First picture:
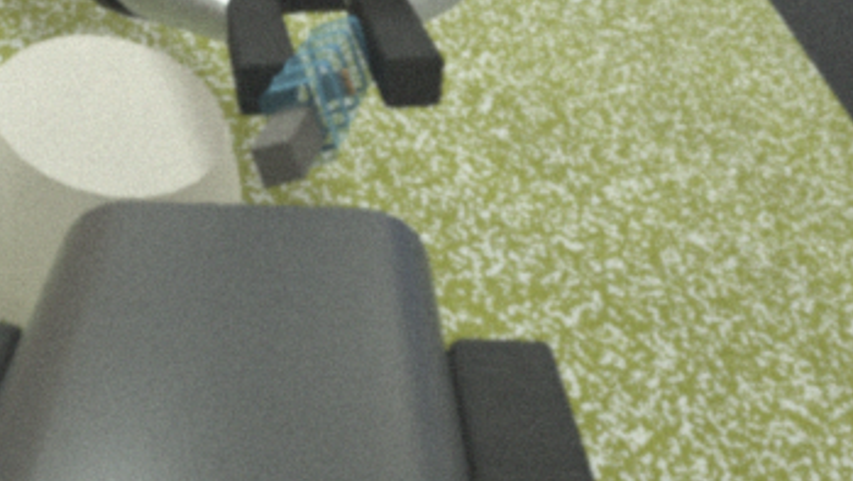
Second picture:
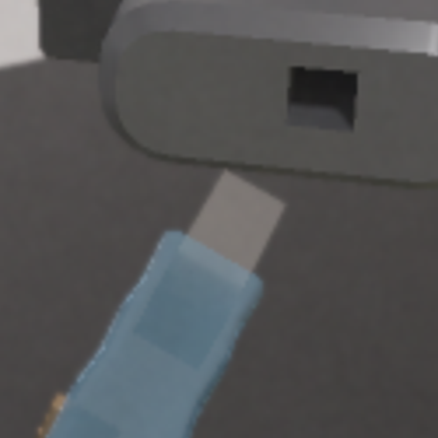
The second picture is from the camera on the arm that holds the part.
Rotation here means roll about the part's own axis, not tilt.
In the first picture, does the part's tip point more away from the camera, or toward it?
toward

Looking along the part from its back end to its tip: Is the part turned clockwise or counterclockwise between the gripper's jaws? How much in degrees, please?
clockwise, 19 degrees

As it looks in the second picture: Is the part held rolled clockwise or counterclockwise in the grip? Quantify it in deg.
clockwise, 19 degrees

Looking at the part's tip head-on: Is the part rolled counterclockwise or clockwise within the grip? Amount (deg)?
counterclockwise, 19 degrees
